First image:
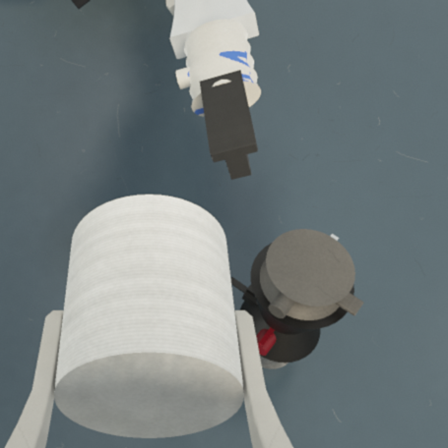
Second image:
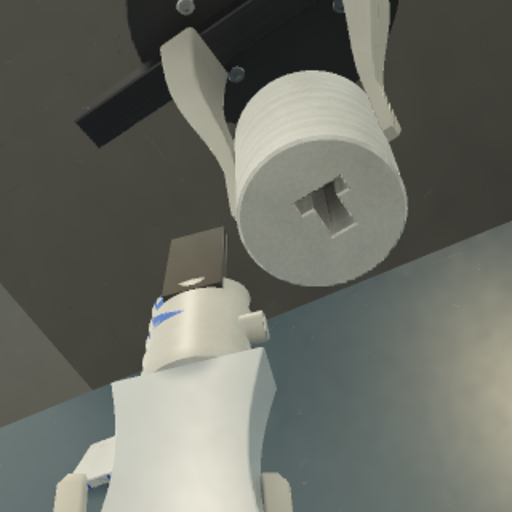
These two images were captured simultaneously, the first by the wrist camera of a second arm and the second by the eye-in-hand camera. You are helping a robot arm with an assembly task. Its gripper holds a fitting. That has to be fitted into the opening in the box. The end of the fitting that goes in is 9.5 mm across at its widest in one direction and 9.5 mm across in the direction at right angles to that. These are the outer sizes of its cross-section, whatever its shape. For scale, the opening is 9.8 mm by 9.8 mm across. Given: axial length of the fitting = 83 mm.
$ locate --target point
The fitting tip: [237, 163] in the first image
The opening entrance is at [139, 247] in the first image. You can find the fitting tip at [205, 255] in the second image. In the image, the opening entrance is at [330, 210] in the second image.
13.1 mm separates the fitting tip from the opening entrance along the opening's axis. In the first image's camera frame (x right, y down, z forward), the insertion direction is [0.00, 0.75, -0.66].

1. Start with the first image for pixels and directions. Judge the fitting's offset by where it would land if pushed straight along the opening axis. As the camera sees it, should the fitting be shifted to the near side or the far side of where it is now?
the far side
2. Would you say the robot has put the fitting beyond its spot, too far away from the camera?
No
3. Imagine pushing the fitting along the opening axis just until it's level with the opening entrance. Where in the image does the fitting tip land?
[244, 208]
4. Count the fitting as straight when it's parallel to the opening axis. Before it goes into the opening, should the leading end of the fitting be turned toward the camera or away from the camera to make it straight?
toward
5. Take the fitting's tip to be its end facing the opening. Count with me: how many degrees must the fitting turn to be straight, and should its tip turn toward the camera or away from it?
6 degrees, toward the camera.
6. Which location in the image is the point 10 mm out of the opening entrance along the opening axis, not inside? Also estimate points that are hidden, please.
[140, 212]
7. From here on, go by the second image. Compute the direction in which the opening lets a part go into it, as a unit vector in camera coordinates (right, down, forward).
[0.02, -0.57, 0.82]
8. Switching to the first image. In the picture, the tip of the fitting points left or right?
right
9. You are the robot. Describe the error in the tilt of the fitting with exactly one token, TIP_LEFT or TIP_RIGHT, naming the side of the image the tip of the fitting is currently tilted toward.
TIP_RIGHT
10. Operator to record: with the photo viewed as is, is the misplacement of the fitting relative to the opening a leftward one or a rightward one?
Rightward
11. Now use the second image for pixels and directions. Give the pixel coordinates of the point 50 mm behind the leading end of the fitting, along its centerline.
[191, 413]
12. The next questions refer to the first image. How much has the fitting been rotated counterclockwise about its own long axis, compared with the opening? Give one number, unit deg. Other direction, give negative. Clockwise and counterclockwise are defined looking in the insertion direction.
-18
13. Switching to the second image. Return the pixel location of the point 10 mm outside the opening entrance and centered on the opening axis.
[336, 236]
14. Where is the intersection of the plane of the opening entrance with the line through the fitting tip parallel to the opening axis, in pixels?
[206, 220]
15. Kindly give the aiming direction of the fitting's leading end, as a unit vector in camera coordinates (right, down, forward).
[0.04, -0.47, 0.88]
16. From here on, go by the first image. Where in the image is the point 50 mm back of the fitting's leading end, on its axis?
[211, 20]
